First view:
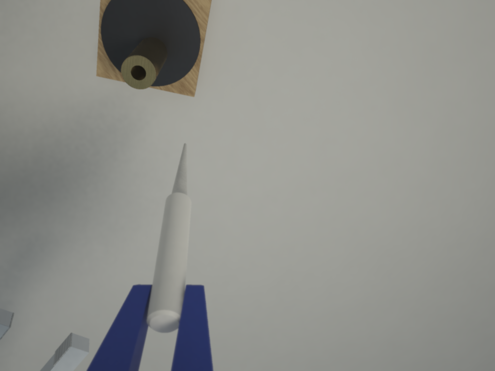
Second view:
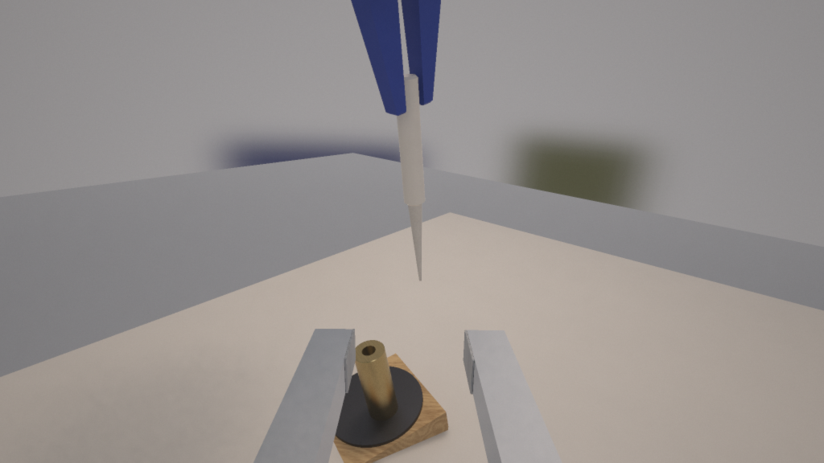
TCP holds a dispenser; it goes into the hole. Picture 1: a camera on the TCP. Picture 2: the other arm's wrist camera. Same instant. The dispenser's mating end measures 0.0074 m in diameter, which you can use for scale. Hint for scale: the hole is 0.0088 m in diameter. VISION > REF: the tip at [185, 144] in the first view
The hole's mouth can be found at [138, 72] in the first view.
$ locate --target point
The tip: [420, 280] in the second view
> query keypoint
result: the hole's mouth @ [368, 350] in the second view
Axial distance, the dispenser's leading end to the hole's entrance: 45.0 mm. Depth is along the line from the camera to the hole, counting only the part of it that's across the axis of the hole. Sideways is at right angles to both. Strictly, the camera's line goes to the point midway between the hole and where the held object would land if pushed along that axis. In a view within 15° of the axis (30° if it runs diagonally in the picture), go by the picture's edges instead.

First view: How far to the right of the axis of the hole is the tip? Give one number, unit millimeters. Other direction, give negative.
37.7

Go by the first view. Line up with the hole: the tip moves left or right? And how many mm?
left, 37.7 mm

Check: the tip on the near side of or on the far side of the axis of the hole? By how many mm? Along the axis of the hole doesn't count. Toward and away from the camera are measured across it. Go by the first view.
far side, 9.1 mm

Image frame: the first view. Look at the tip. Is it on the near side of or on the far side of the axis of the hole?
far side

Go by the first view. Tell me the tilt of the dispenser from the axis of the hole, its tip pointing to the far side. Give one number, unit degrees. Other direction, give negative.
-3

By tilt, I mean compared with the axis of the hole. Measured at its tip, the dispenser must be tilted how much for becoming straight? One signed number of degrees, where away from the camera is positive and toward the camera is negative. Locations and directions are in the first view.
+3°
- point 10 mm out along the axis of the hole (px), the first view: [135, 77]
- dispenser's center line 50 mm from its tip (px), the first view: [178, 203]
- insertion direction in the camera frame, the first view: [-0.04, -0.51, 0.86]
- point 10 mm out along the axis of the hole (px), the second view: [365, 338]
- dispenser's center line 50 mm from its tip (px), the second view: [414, 200]
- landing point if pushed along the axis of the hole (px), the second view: [430, 341]
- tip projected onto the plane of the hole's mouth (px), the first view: [192, 113]
